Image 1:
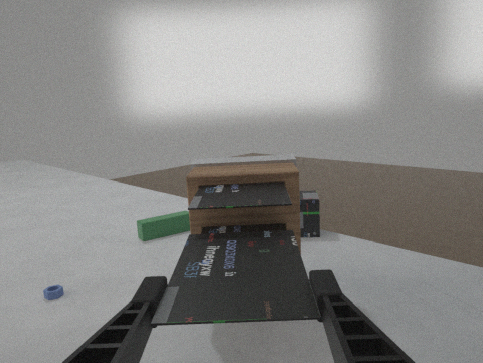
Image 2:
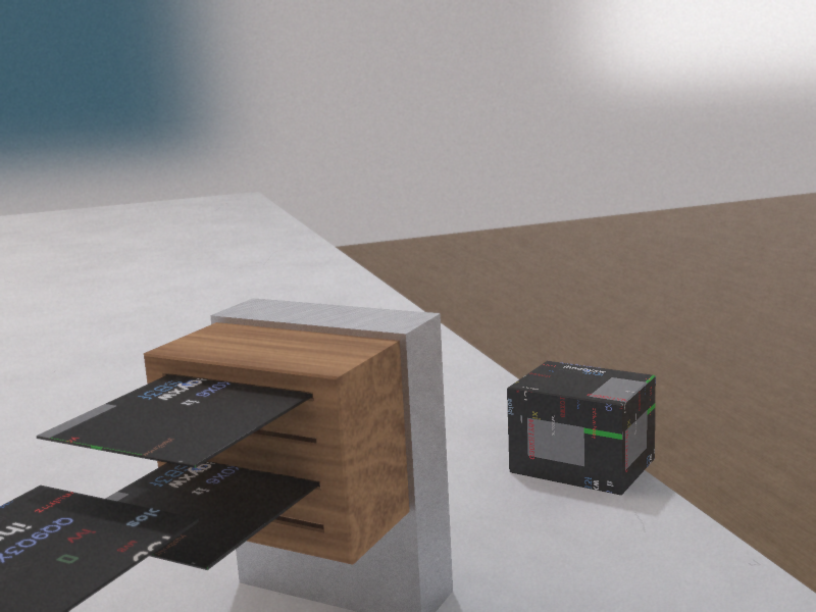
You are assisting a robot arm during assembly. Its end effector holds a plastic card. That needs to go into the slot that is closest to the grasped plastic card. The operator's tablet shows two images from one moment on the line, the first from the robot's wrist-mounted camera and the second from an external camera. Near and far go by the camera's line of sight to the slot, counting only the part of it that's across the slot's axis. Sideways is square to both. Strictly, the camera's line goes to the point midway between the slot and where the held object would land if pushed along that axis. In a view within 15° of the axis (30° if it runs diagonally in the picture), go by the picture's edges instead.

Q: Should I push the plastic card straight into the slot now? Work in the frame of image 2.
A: Yes. It's lined up and straight, so push it straight in.
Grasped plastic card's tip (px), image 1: (240, 232)
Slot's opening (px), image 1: (242, 206)
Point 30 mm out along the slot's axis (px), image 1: (241, 220)
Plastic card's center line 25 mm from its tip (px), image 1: (239, 250)
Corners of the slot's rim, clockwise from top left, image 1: (201, 207), (283, 203), (284, 205), (202, 209)
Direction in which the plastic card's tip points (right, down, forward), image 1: [0.02, -0.21, 0.98]
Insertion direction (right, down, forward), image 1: [0.02, -0.20, 0.98]
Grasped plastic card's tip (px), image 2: (116, 502)
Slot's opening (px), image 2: (239, 429)
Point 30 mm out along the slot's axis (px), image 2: (173, 468)
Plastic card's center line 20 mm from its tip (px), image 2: (57, 537)
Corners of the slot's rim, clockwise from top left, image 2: (171, 416), (312, 438), (312, 443), (171, 421)
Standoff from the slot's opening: 52.3 mm
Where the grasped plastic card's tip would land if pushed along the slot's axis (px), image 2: (239, 429)
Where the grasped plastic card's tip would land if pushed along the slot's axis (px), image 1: (242, 206)
